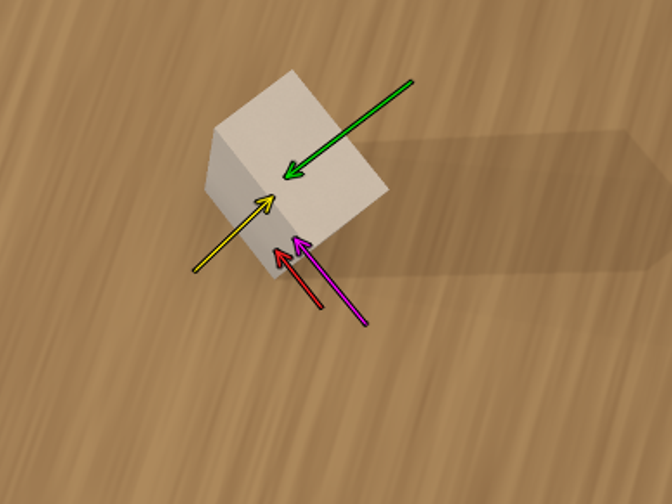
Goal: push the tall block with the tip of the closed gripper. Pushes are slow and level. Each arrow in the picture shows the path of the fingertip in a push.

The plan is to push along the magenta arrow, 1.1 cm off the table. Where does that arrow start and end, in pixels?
From (365, 324) to (295, 239)

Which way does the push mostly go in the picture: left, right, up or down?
up

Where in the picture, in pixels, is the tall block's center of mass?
(281, 189)

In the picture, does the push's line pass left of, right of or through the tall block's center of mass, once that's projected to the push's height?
Through it

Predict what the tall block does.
It slides along with almost no turn.
